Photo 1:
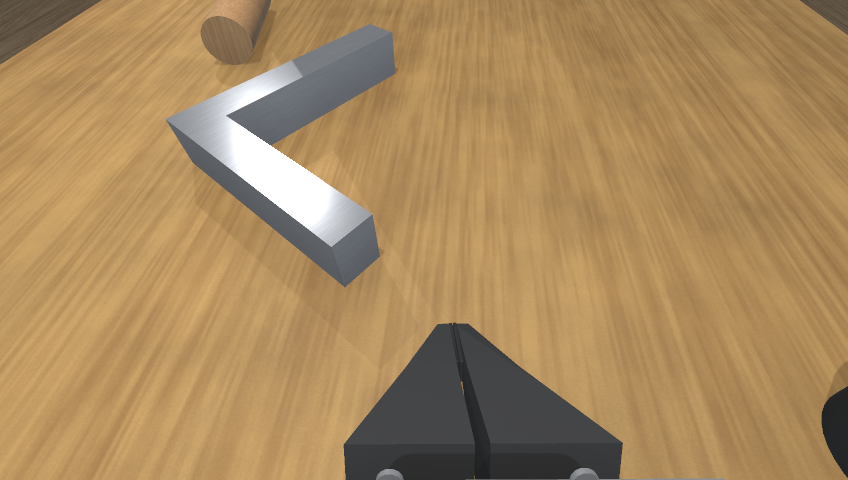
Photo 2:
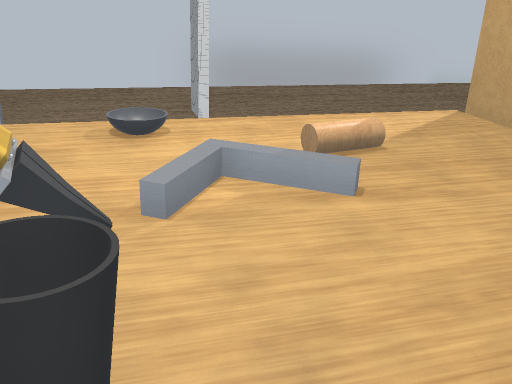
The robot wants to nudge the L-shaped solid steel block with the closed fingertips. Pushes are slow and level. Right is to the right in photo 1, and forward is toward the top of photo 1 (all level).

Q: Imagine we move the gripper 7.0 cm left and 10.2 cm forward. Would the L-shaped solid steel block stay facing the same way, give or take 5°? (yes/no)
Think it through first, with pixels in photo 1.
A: The push goes from (452, 331) to (323, 166).
In photo 1, it goes mostly up.
The center of mass is at (293, 128).
The push's line passes through the center of mass.
Pushing up, through the center of mass, slides it with almost no turn.
Answer: yes
